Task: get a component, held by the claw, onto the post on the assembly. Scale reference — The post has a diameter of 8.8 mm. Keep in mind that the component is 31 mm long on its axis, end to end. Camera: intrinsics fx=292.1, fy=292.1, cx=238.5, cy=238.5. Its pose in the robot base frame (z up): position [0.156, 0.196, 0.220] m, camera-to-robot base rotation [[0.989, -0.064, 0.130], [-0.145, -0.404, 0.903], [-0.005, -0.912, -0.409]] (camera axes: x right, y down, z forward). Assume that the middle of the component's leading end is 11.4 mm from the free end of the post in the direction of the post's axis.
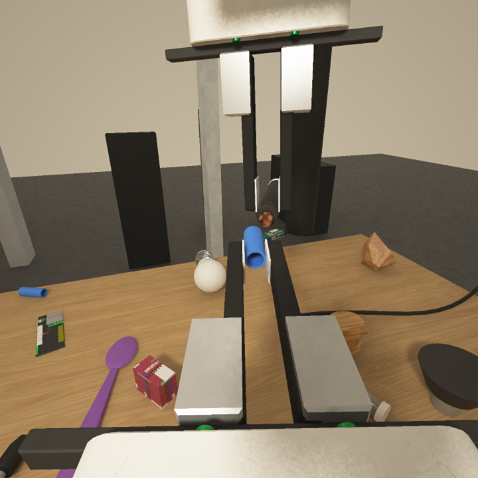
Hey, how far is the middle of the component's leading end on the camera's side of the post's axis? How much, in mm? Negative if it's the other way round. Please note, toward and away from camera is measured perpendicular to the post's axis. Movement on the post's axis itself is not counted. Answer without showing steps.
-6.0
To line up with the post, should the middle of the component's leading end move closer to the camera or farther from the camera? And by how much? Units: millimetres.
closer, 6.0 mm
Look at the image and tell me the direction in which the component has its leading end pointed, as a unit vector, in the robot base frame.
[0.14, 0.99, 0.06]
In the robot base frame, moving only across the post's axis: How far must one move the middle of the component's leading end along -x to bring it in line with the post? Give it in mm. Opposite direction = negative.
-5.9
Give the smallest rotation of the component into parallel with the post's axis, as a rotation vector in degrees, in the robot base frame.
[-3, 1, -11]
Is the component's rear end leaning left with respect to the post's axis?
no
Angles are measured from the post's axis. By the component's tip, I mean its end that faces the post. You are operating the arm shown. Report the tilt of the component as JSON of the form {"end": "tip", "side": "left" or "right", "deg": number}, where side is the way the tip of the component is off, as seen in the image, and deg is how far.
{"end": "tip", "side": "left", "deg": 12}
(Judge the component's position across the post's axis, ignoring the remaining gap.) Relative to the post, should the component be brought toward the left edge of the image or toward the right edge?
It should be brought toward the right edge.
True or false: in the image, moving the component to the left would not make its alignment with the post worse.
False
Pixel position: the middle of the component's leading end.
(252, 234)
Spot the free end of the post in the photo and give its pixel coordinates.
(264, 222)
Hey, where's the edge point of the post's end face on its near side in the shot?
(266, 217)
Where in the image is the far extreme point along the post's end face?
(263, 226)
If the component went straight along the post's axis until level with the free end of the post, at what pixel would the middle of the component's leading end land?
(255, 227)
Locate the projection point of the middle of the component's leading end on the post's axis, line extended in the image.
(262, 228)
